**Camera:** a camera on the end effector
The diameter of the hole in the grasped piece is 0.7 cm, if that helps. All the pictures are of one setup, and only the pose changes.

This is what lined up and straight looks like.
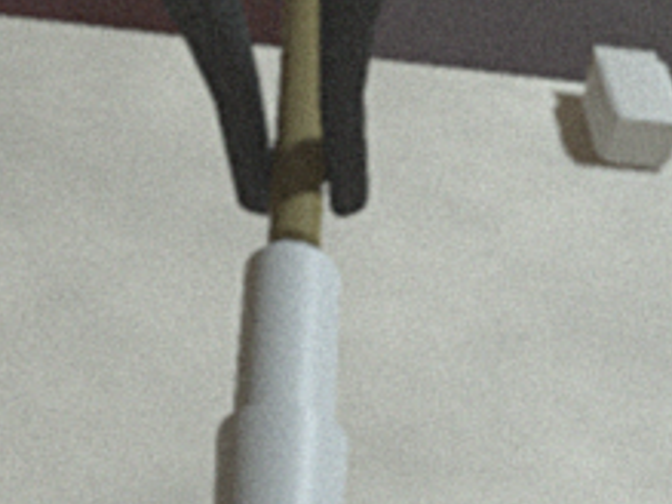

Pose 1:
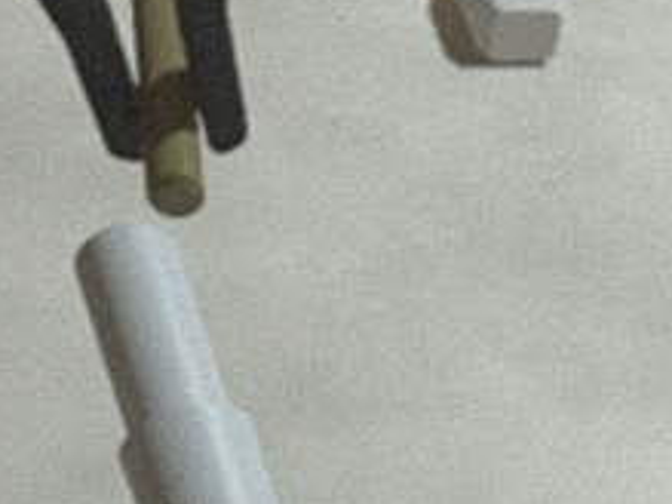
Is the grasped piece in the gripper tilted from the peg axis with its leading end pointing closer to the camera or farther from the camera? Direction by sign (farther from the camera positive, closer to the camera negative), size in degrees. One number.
-3
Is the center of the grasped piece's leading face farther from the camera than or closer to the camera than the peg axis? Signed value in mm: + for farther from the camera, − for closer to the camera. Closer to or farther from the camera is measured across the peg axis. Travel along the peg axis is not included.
2.7
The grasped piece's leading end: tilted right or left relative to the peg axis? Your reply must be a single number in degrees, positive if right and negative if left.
-13

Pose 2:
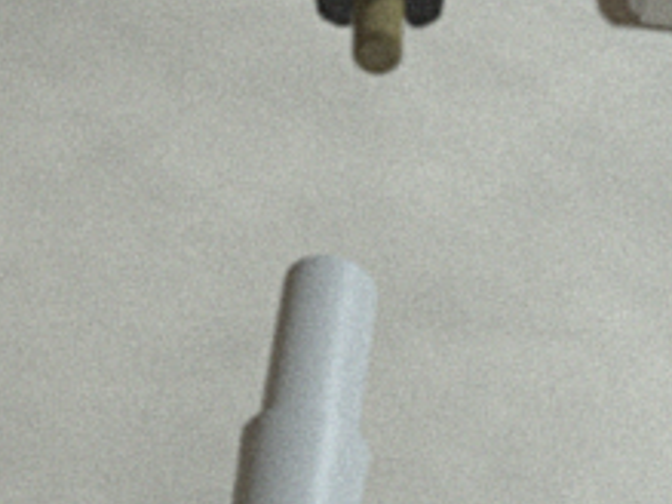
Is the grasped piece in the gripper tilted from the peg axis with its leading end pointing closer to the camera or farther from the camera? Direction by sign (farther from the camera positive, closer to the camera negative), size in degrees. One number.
6
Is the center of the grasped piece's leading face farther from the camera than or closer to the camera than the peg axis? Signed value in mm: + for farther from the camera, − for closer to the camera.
3.5
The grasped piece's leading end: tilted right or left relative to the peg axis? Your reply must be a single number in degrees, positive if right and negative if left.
5

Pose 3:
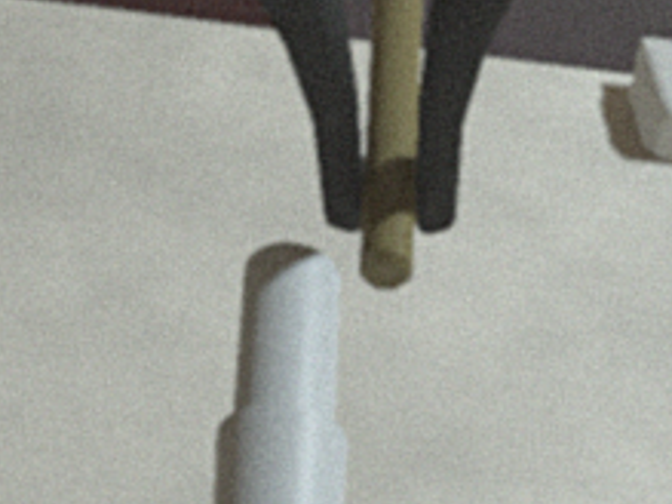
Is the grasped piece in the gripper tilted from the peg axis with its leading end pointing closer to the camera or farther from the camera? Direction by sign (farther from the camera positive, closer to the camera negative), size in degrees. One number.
1
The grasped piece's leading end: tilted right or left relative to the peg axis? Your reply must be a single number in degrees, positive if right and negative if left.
-1

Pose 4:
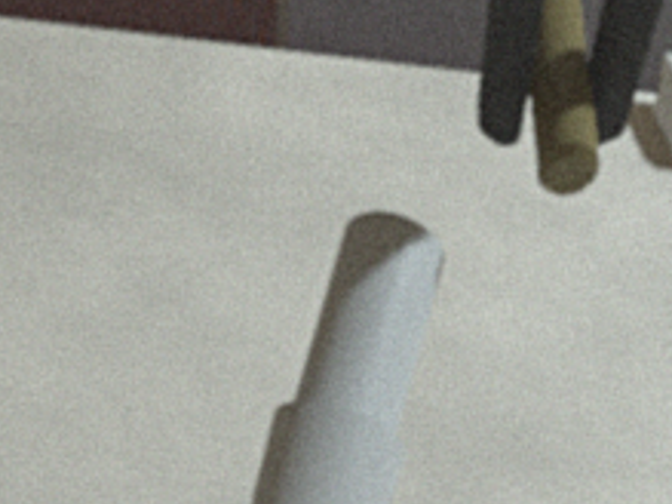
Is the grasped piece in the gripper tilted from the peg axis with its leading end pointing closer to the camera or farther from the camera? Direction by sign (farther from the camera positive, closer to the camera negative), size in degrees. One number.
-11
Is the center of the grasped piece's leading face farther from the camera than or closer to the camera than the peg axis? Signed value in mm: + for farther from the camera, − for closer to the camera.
4.2
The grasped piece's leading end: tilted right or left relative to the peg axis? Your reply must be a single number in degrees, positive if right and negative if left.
18

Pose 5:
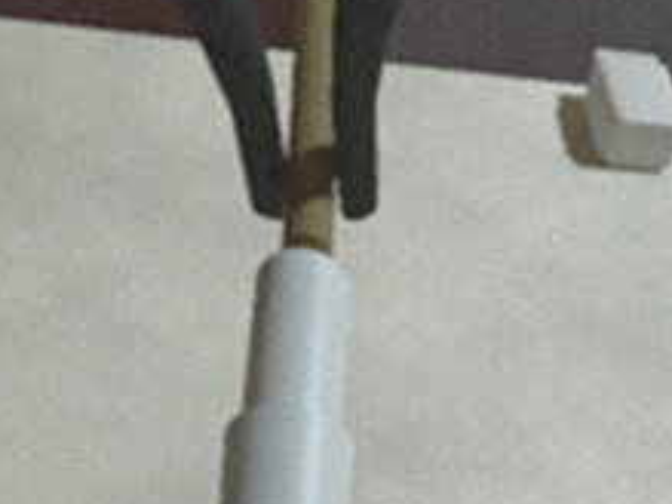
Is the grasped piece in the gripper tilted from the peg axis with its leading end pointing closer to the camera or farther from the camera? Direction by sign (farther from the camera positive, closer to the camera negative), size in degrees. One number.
1
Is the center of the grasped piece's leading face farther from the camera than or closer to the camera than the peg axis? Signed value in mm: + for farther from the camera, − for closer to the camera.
-1.7
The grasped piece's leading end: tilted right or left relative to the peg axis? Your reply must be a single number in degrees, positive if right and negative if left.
2

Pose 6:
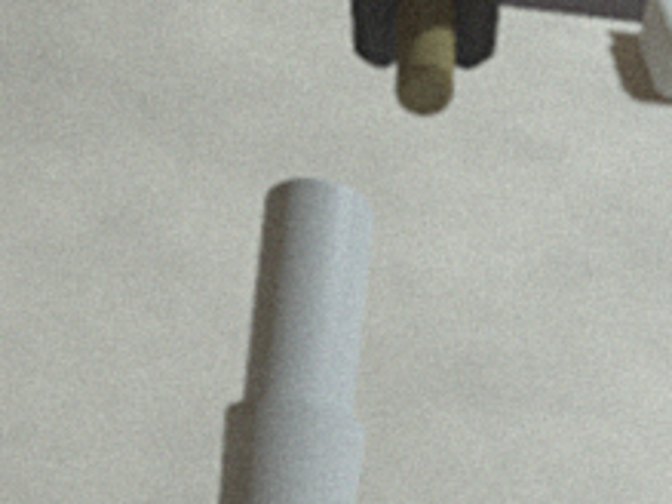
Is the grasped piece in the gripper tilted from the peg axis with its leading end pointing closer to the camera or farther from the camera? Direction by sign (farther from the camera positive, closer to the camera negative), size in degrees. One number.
-17
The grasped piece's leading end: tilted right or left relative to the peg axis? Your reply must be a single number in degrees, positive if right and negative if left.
4

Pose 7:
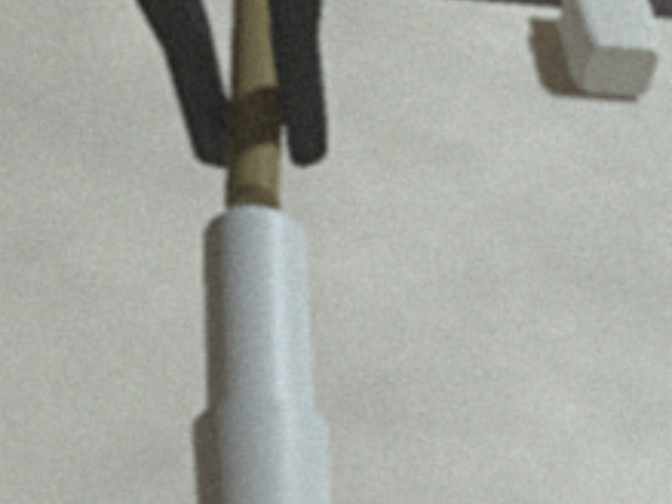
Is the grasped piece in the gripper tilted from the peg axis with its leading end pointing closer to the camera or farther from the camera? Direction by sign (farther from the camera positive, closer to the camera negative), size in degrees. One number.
-5
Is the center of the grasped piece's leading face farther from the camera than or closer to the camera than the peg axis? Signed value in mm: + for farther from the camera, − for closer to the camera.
-3.5
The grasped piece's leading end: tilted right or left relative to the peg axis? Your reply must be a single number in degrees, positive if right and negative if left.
-3
